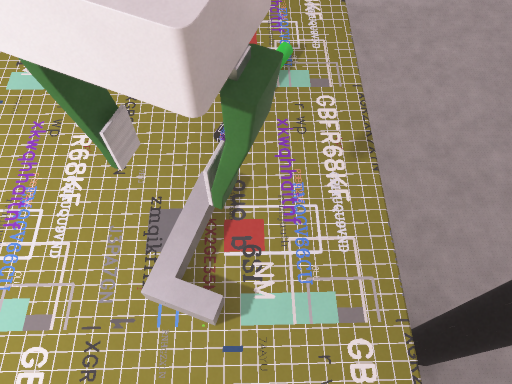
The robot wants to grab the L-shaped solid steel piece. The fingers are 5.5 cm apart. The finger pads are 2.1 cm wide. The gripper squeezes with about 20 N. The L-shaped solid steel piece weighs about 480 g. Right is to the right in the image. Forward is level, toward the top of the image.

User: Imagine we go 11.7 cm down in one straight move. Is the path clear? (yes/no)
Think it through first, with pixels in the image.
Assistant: Path of the gripper's tip: (173, 173) to (196, 245)
Height above the table: 12.4 cm to 0.7 cm
Nothing is in the way.
Answer: yes
